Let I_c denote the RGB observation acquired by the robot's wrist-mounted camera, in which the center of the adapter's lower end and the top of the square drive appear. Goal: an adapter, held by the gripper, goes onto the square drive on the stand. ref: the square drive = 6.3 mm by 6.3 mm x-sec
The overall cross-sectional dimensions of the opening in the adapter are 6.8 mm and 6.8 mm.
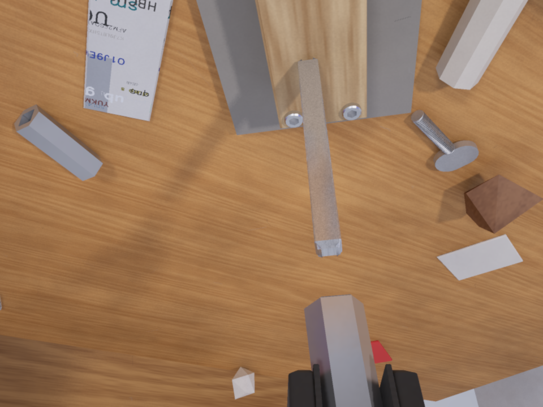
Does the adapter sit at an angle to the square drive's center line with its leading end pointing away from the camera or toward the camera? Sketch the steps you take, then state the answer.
If it were straight, the adapter would be seen about 66° from end-on
It's seen about 69° from end-on
Its back end leans 69 - 66 = 3° away from the camera, so its leading end points toward the camera
Answer: toward
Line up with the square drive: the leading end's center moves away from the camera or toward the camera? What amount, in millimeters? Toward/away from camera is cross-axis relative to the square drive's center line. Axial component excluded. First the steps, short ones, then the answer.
Leading end at (333, 305), square drive at (329, 252)
Gap along the axis ≈ 11.6 mm
Pushed straight on, it lands at (328, 260)
Its miss has a component of 8.7 px away from the camera
Scale that way ≈ 2.06 px/mm
Offset = 8.7 / 2.06 = 4.2 mm
Answer: toward, 4.2 mm
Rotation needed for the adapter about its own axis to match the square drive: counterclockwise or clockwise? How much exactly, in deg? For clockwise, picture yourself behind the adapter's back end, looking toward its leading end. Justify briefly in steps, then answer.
Across its leading end, its midline runs from (310, 311) to (357, 298)
Matched to the square drive, that would run from (307, 308) to (359, 301)
So it's rolled about 23° counterclockwise
Answer: clockwise, 23°
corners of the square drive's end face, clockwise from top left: (317, 247), (339, 245), (340, 256), (319, 258)
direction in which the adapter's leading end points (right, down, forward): [-0.08, -0.83, 0.54]
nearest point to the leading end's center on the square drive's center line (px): (334, 297)
